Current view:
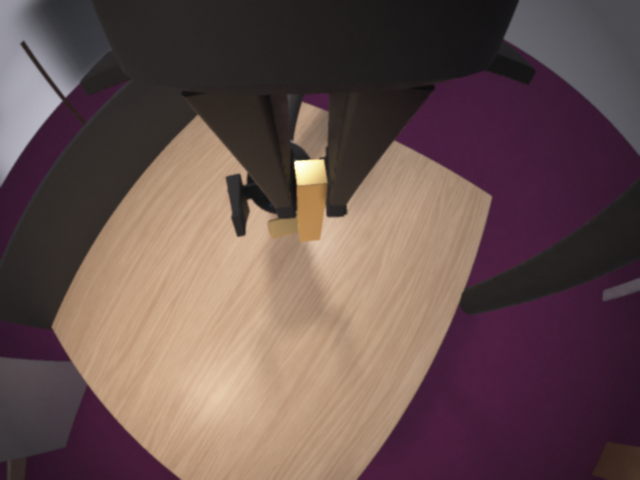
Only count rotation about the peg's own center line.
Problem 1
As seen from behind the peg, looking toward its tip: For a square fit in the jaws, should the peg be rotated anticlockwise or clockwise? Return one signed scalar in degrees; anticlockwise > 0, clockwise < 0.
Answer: -5
